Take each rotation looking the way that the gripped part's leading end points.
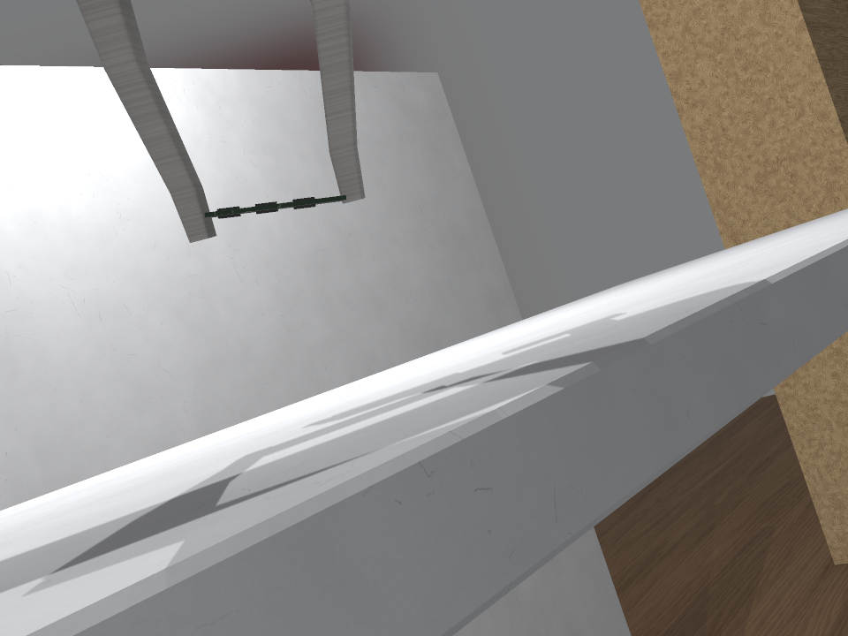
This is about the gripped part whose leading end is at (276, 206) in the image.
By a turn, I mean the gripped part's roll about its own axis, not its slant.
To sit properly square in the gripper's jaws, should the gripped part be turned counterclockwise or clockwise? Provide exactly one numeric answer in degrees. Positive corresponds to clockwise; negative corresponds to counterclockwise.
+7
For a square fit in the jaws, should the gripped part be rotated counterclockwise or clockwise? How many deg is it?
Clockwise, 7°
